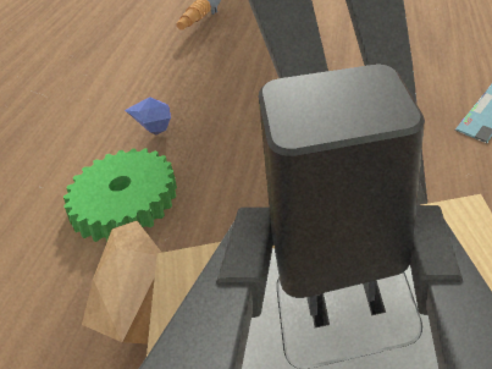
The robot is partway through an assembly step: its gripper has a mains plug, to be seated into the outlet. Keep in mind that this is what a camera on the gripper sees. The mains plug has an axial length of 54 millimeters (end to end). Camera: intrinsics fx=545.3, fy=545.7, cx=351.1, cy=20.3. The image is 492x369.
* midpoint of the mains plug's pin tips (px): x=339, y=295
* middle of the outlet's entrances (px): x=346, y=303
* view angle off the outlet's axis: 33.8 degrees
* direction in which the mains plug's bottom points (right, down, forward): [-0.01, 0.86, 0.50]
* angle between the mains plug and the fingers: 74.8 degrees
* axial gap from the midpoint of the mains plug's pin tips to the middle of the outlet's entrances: 4 mm
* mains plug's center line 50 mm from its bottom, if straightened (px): x=335, y=115
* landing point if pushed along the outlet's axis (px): x=339, y=308
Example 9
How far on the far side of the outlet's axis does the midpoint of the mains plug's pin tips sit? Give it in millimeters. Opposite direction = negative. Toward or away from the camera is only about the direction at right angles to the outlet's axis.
-1
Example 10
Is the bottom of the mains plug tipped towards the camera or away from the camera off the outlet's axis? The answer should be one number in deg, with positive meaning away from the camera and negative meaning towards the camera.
1.5
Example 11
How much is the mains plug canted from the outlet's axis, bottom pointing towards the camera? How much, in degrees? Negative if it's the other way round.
-1.5
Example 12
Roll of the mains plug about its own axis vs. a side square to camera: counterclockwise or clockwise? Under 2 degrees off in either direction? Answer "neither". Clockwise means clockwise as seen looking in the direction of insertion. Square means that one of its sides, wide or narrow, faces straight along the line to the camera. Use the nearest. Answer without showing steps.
counterclockwise
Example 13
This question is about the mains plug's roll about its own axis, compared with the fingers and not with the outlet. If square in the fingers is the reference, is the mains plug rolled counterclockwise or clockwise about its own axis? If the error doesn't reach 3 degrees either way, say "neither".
counterclockwise
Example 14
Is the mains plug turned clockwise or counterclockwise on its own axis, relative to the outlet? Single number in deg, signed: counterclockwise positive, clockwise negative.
2.4
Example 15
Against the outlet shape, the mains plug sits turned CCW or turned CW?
CCW
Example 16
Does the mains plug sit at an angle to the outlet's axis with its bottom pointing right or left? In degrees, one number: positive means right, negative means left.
-0.8
